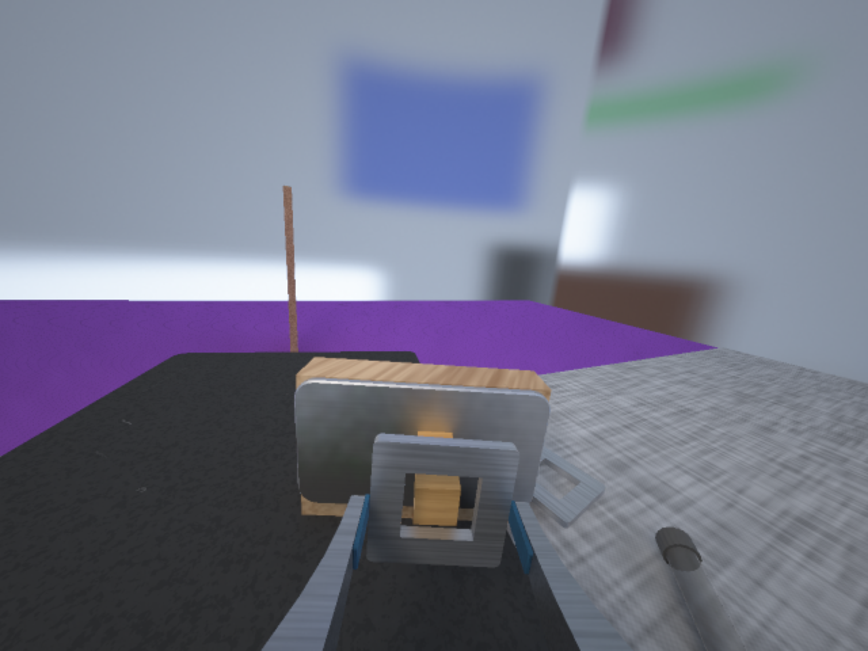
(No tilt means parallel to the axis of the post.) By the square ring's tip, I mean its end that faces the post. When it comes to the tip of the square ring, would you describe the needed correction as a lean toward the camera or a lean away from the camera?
Toward

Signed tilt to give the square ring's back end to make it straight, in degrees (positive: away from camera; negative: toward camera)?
+2°

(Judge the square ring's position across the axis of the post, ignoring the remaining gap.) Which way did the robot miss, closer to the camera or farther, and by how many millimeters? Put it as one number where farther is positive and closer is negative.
-6.2 mm

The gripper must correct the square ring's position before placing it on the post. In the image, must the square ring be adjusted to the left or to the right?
To the left
